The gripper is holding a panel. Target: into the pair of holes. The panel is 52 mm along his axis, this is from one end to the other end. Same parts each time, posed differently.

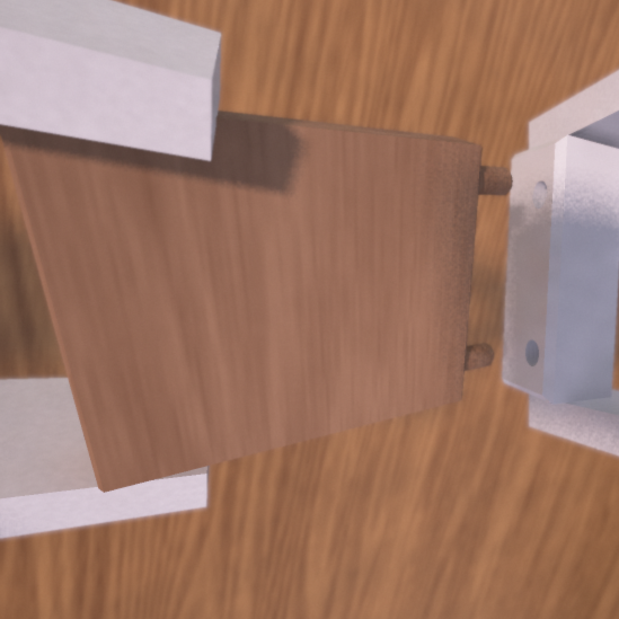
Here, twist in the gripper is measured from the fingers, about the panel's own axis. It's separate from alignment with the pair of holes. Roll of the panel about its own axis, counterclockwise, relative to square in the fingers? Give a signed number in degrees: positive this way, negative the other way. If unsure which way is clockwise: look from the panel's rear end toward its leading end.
13.3

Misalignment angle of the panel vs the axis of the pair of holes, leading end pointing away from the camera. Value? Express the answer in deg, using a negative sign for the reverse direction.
4.0

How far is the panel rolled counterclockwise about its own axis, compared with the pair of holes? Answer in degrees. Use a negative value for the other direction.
-18.3

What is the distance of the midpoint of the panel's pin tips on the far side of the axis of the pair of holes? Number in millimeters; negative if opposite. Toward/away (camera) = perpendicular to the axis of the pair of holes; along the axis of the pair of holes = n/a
-6.6

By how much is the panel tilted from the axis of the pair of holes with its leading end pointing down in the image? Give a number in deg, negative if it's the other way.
-7.2

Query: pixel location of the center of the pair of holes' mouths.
[535, 274]

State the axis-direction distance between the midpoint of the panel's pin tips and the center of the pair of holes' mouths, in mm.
11.5 mm

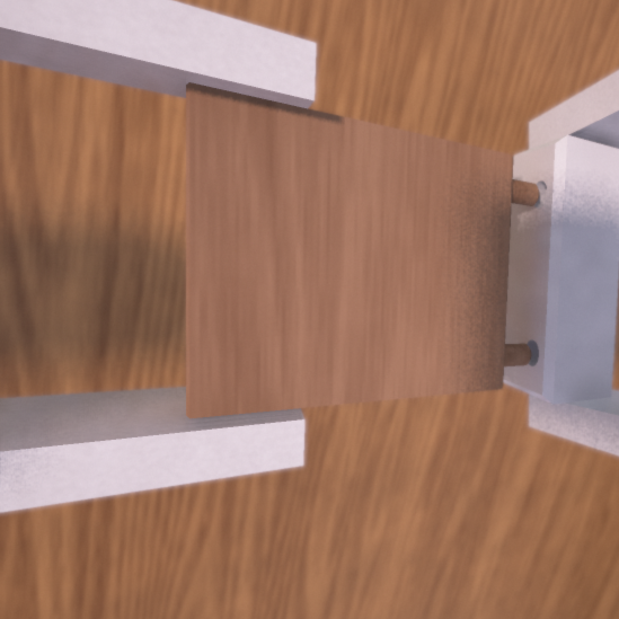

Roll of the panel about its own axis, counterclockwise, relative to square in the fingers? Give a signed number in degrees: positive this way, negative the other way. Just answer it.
5.4

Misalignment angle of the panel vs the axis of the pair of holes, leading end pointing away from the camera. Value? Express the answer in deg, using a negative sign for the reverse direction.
0.0

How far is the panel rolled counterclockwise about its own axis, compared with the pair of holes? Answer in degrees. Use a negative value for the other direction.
0.0

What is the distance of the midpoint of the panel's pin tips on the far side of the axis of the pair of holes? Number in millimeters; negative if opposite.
0.2

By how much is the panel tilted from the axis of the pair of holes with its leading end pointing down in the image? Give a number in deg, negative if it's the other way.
0.0

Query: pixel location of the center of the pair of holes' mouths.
[535, 274]

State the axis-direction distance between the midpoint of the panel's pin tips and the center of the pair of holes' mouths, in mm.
0.9 mm

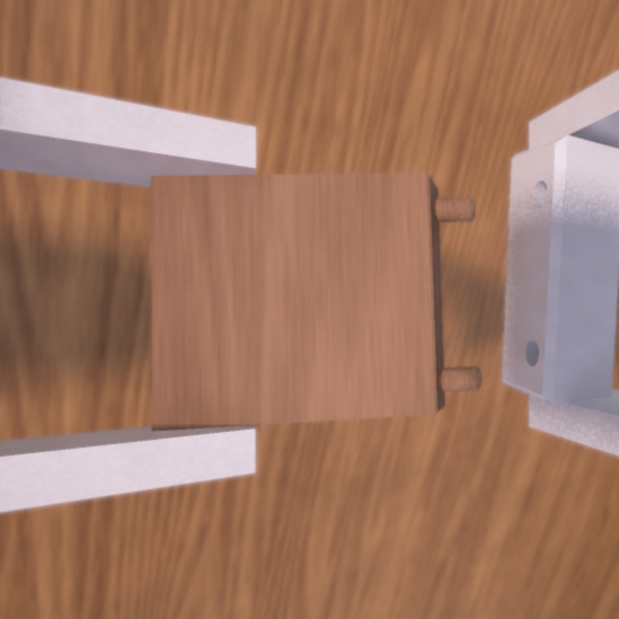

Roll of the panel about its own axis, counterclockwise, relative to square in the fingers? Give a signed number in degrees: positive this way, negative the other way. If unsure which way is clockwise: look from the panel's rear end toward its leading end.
-0.2

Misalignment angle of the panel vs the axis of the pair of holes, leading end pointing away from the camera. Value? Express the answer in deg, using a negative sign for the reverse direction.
-30.3

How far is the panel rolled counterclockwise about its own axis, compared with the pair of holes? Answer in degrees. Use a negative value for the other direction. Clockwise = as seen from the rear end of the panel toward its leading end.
8.9

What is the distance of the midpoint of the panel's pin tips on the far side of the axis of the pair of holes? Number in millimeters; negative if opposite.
0.4

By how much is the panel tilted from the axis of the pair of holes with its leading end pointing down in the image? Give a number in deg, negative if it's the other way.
-4.8

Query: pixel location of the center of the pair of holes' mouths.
[535, 274]

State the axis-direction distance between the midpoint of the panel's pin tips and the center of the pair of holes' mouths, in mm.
11.9 mm

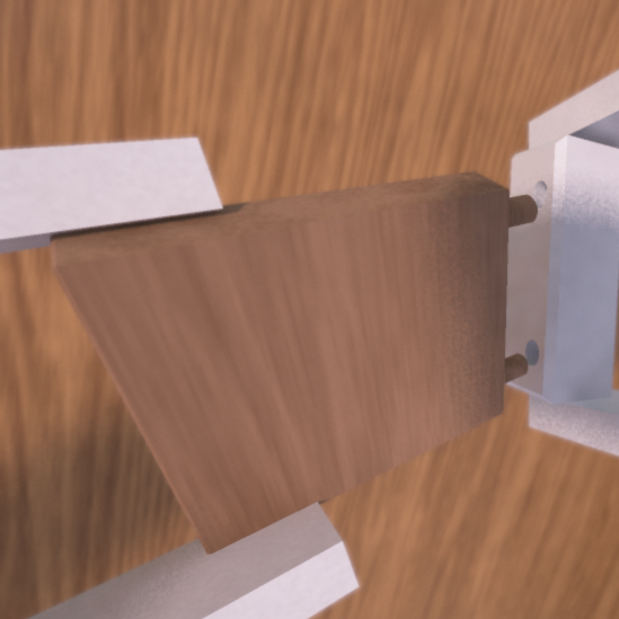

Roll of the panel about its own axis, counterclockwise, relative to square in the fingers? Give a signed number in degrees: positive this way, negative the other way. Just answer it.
-24.4

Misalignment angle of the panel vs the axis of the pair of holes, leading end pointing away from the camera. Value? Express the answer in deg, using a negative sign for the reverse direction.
4.2

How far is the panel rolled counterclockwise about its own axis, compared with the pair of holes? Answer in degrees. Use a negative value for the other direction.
-24.4

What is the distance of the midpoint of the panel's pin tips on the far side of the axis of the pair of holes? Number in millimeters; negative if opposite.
-8.6

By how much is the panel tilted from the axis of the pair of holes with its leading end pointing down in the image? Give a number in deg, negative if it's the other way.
-17.3

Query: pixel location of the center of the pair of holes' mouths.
[535, 274]

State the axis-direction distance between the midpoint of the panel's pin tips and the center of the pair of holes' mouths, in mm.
6.7 mm

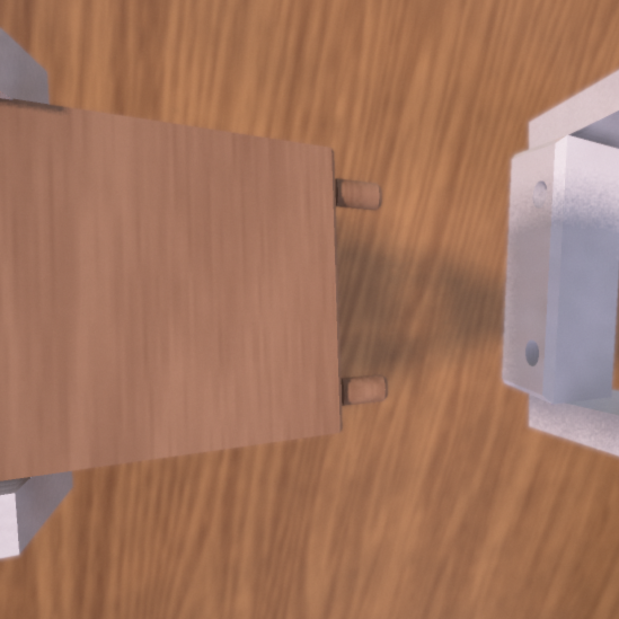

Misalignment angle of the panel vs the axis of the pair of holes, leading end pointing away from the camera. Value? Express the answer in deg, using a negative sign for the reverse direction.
-2.1

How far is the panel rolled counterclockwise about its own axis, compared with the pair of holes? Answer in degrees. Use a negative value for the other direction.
7.0

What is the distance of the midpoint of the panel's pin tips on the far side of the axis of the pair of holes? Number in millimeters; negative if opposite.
0.4

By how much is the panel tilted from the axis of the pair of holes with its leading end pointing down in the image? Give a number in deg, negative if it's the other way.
-1.7

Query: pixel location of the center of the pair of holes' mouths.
[535, 274]

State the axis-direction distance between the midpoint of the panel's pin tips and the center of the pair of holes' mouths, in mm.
28.4 mm

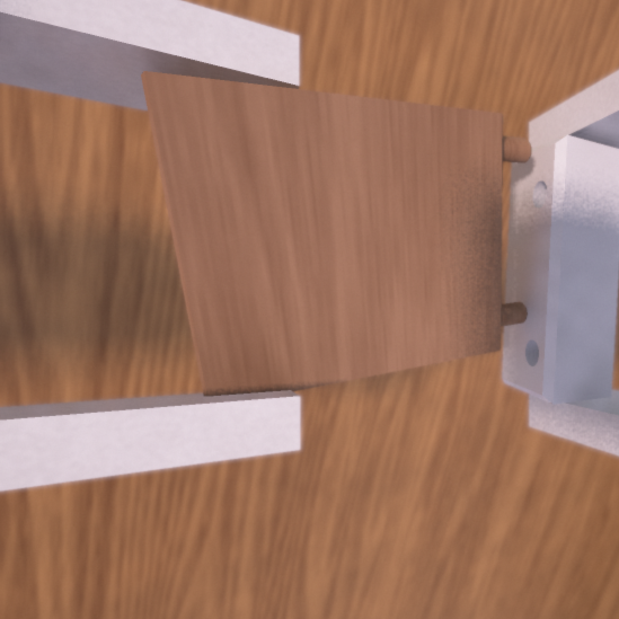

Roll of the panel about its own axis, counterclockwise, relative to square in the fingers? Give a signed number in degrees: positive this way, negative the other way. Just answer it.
-19.4

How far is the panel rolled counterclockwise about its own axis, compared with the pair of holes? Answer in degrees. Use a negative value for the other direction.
-11.1

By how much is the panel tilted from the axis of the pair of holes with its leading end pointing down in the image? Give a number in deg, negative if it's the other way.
-8.0

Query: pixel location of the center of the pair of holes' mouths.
[535, 274]

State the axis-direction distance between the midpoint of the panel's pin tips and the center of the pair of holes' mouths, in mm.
2.5 mm

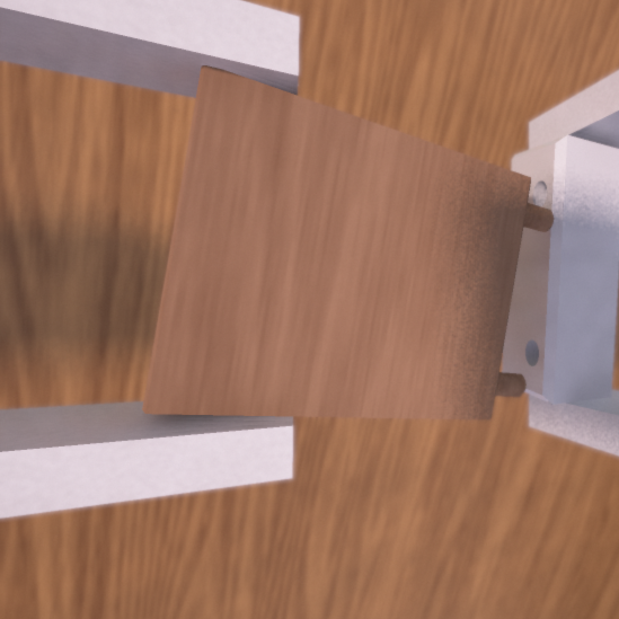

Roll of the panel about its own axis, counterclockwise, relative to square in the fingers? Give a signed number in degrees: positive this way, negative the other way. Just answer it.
0.1

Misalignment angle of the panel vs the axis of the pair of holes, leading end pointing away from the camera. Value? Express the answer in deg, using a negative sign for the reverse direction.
-1.3

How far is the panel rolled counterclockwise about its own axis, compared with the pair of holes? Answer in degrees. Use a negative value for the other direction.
0.0

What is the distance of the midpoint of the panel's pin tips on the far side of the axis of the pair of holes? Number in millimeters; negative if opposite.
-4.4

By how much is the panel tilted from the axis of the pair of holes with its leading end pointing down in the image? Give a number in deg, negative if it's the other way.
7.7

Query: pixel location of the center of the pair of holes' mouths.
[535, 274]

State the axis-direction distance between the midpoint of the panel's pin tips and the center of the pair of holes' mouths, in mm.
2.4 mm

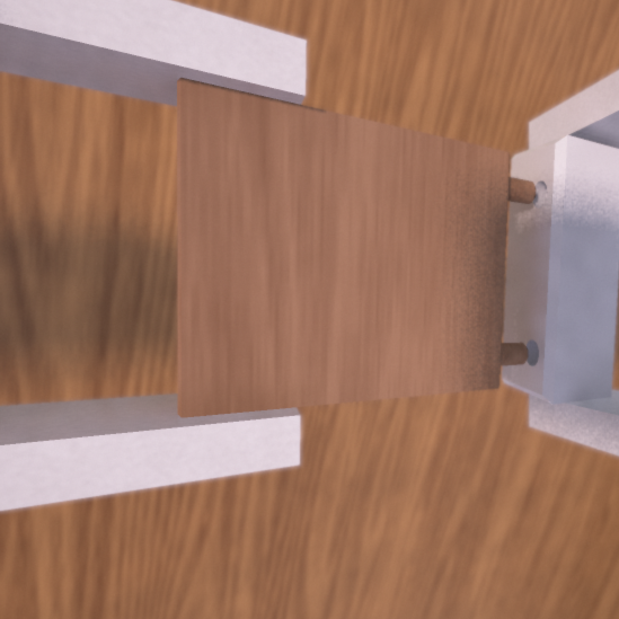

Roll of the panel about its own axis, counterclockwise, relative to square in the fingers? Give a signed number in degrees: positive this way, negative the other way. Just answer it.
0.0

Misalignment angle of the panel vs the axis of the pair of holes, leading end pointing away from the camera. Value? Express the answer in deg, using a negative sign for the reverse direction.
0.0

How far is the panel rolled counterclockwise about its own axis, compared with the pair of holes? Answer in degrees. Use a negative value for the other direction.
0.0

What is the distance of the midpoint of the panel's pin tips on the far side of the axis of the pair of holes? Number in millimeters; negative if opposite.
0.0

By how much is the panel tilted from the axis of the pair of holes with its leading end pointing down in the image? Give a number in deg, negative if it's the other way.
0.0

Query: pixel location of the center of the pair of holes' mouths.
[535, 274]

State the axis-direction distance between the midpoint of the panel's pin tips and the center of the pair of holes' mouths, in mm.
1.7 mm
